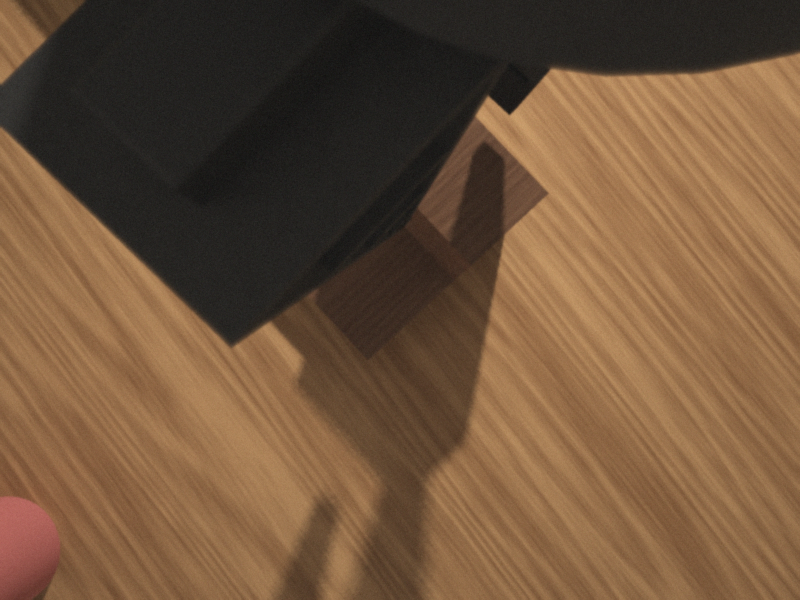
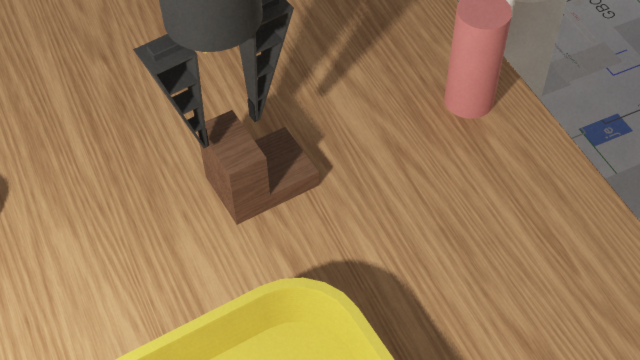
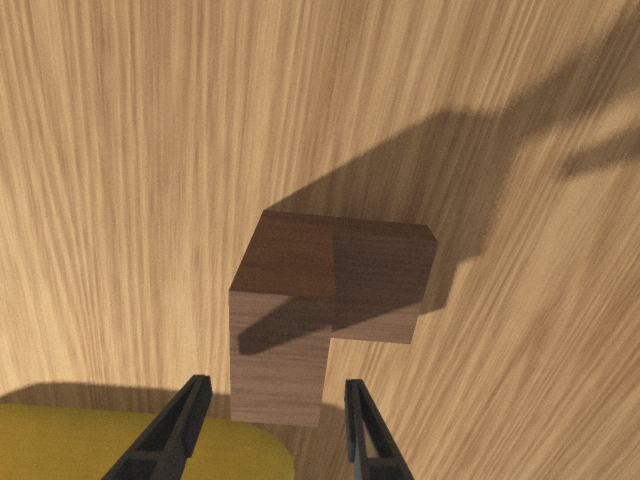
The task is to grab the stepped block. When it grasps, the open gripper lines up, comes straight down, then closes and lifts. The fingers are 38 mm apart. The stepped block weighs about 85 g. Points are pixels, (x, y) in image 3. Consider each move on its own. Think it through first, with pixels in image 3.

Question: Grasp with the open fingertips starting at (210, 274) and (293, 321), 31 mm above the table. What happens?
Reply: Way in: a finger hits the stepped block at (281, 391).
Answer: A finger hits the stepped block on the way in.

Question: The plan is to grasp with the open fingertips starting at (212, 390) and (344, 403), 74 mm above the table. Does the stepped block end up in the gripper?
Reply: Way in: clear.
Between the pads: nothing. They close 10 mm short of it.
Answer: No.

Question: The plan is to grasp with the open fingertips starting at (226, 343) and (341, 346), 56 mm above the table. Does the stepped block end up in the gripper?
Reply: Way in: clear.
The fingers overlap it by 8 mm from their tips.
Width at the pads: 30 mm
Once gripped, the pads press on it head-on.
Weight: about 85 g
Center of mass: (313, 298), 11 mm horizontally from the middle of where it's gripped
The pads can hold that.
Answer: Yes
